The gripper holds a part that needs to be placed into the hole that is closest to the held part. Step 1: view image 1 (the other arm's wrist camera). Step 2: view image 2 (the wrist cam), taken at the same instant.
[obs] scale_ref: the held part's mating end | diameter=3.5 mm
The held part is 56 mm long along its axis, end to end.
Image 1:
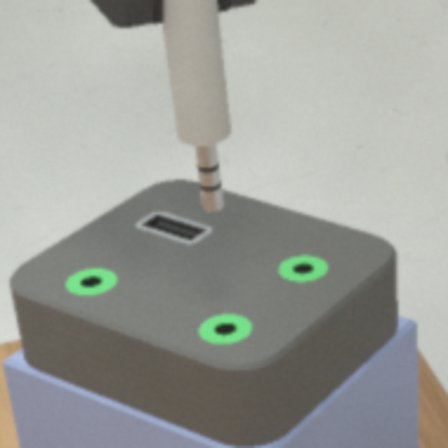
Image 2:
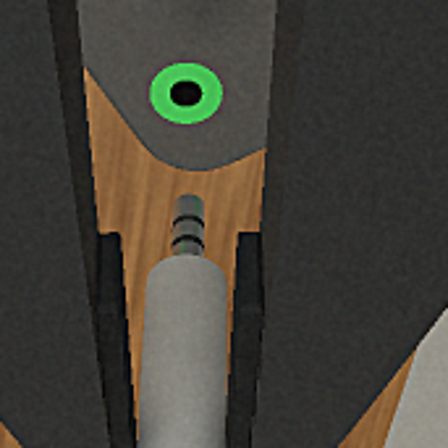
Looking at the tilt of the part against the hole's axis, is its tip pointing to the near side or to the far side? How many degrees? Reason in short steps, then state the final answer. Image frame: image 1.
If it were straight, the part would be seen about 62° from end-on
It's seen about 59° from end-on
Its tail end leans 62 - 59 = 3° to the near side, so its tip points to the far side
Answer: far side, 3 deg

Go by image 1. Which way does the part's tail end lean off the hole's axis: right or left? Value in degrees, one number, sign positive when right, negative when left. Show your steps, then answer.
Tip at (213, 208)
30 mm back along its center line: (192, 40)
If it were straight, that would be at (196, 36)
The difference has a component of 3.5 px left
At about 6.64 px/mm, that's 3.5 / 6.64 = 0.5 mm
Its tail end leans asin(0.5 / 30) = 1° that way, so its tip points right
Answer: -1
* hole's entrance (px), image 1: (225, 329)
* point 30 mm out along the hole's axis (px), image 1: (209, 175)
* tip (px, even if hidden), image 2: (189, 203)
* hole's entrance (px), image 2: (186, 93)
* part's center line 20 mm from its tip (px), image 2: (185, 324)
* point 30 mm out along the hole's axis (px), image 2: (188, 239)
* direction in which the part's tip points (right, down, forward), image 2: [0.03, -0.78, 0.63]
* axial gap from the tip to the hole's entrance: 23.7 mm
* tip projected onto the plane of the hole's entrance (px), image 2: (187, 91)
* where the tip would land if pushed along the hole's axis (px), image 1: (225, 328)

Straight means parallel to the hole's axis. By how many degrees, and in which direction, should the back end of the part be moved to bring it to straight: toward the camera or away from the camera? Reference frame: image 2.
2°, toward the camera
